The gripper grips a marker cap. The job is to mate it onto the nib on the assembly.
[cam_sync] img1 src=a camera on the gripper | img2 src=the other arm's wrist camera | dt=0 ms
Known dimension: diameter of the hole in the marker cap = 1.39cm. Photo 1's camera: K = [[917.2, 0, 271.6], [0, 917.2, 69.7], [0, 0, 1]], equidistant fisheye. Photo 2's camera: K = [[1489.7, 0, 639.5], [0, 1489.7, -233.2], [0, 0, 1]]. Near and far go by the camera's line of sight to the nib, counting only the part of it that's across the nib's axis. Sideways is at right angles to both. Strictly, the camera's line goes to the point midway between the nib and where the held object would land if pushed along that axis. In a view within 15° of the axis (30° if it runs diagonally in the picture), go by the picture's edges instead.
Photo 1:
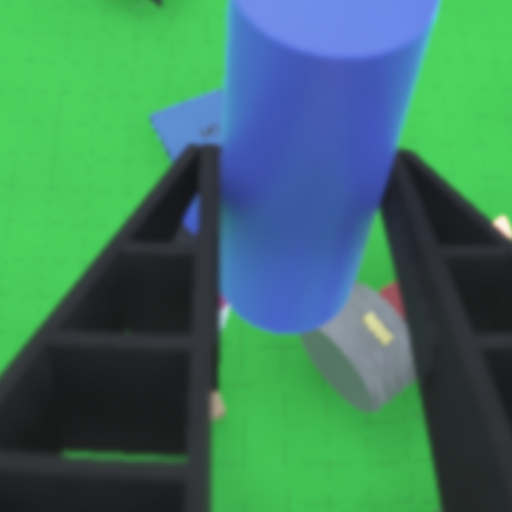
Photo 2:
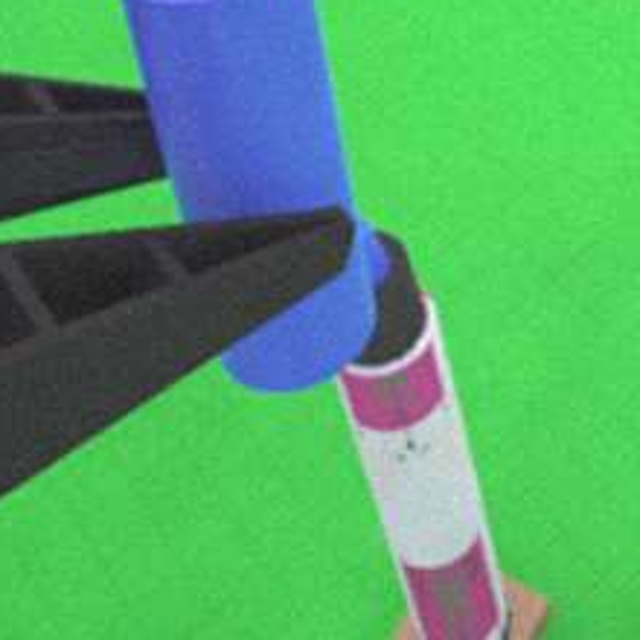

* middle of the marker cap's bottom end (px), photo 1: (285, 272)
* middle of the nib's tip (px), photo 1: (209, 193)
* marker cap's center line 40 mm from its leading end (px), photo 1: (318, 82)
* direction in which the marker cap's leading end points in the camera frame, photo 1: [-0.07, 0.64, 0.77]
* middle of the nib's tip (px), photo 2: (352, 229)
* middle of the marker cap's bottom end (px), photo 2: (296, 327)
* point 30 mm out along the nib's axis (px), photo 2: (306, 64)
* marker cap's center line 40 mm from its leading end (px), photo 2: (234, 57)
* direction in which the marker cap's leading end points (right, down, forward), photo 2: [0.04, 0.87, 0.50]
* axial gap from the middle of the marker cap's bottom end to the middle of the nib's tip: 4.0 mm
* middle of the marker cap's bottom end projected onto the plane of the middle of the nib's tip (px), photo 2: (303, 347)
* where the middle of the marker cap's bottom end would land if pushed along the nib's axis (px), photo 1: (281, 283)
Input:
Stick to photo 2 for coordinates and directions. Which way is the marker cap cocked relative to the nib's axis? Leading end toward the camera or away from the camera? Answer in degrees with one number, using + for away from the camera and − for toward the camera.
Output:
-6
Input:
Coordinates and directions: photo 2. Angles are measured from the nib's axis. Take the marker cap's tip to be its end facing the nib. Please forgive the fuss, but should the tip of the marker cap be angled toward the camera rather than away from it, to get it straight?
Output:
No
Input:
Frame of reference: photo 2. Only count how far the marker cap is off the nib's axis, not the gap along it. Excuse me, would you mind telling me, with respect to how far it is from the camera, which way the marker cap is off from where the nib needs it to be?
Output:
Too near the camera
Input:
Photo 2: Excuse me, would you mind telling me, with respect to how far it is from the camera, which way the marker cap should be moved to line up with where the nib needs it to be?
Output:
Farther from the camera
